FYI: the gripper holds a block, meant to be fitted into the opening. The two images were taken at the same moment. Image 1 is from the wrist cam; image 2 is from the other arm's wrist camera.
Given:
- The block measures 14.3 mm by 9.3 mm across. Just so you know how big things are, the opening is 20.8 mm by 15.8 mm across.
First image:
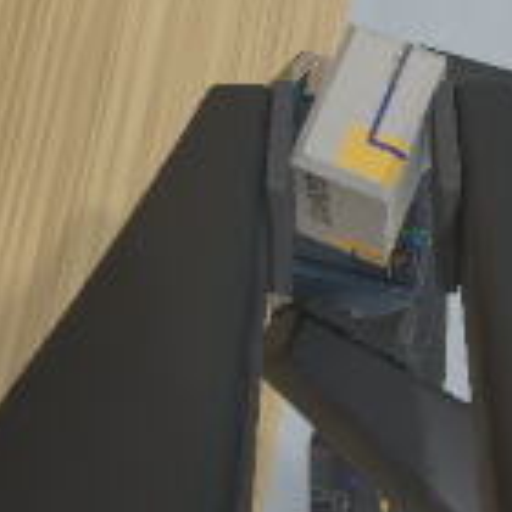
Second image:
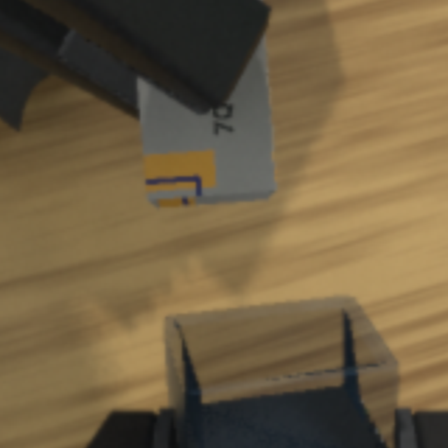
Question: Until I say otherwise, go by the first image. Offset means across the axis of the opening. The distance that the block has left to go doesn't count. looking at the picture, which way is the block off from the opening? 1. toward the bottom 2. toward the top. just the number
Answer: 1
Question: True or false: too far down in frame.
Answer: True
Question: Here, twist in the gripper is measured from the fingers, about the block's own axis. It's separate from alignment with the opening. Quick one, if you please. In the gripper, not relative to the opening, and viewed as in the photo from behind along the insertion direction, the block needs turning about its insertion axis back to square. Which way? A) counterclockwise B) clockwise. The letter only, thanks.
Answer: A
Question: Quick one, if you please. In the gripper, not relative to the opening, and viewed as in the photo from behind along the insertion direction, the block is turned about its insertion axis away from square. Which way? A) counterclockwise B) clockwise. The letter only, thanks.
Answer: B
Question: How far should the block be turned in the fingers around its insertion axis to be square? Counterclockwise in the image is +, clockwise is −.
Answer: 23°
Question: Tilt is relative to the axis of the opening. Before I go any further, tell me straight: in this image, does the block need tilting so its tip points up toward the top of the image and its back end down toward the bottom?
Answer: Yes
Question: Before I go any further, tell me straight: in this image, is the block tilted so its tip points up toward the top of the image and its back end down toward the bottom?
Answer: No
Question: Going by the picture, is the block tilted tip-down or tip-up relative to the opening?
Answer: tip-down
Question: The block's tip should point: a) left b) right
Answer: a
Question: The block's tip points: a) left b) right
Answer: b
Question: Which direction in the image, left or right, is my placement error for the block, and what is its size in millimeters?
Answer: Left, 4.8 mm
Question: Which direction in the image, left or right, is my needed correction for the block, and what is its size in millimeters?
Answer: Right, 4.8 mm
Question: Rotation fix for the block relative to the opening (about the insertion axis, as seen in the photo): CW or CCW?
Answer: CCW
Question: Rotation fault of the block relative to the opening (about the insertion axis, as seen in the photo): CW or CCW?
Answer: CW
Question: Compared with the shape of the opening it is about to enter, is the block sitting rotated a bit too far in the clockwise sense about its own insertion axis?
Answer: Yes
